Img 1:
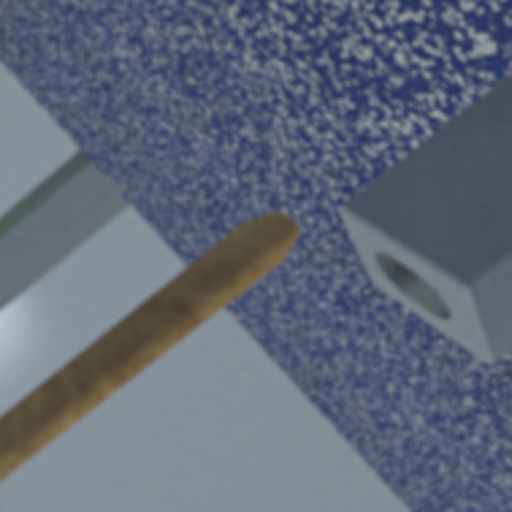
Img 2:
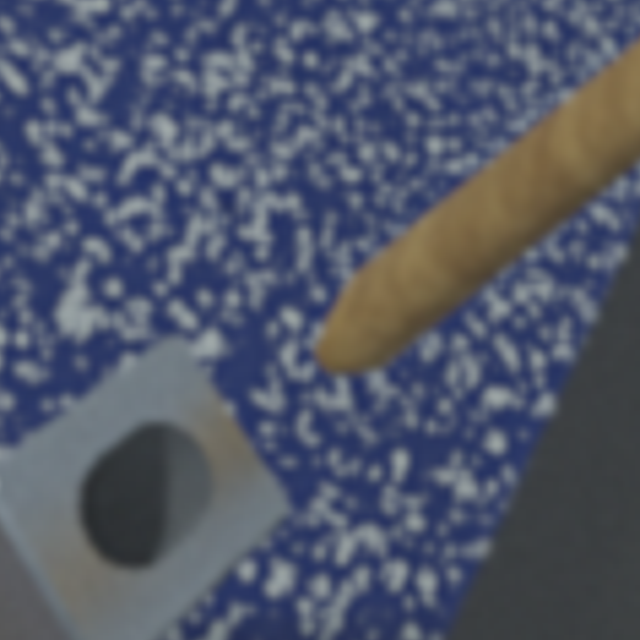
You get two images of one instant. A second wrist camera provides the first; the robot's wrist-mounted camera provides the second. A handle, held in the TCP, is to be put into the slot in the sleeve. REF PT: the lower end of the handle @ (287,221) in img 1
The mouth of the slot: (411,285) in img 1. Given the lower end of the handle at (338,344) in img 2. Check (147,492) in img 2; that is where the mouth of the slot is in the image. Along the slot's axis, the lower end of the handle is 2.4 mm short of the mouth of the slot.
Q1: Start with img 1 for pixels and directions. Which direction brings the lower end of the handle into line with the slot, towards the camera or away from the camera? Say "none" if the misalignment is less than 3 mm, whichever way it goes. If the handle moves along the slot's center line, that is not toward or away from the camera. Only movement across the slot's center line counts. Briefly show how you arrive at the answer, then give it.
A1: Img 1: leading end at (287,221), slot at (411,285)
Img 2: leading end at (338,344), slot at (147,492)
Let g be the gap along the axis, d the offset away from img 1's camera, and s the offset downward in img 1
s ≈ -14.7 mm
In img 1 it looks 4.9 mm out along the axis: 0.96 g + 0.27 d + 0.02 s = 4.9
In img 2 it looks 1.0 mm across the axis (down is positive): -0.77 d - 0.63 s = 1.0
Solving: g = 2.4 mm, d = 10.7 mm
Answer: Towards

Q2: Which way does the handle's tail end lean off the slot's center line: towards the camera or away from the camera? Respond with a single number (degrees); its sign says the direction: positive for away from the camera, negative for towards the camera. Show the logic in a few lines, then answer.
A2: If it were straight, the handle would be seen about 77° from end-on
It's seen about 75° from end-on
Its tail end leans 77 - 75 = 2° towards the camera, so its leading end points away from the camera
Answer: -2

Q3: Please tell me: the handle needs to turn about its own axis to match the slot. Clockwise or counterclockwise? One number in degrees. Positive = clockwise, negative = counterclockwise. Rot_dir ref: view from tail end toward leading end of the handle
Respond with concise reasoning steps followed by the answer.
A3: Across its leading end, its midline runs from (279,211) to (294,232)
Matched to the slot, that would run from (283,212) to (291,230)
So it's rolled about 23° counterclockwise
Answer: 23

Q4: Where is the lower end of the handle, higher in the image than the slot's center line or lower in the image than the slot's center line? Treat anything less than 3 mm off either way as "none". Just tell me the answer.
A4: Higher

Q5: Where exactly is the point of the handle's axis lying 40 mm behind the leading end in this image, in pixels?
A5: (46,411)

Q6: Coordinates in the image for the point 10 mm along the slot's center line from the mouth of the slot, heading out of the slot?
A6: (336,340)

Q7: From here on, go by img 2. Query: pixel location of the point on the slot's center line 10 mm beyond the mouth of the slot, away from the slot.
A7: (235,416)

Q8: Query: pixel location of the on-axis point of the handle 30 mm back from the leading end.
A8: (587,143)

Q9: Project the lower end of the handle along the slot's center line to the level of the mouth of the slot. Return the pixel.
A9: (319,360)

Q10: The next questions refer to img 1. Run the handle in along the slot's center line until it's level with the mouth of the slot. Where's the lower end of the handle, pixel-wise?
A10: (302,209)
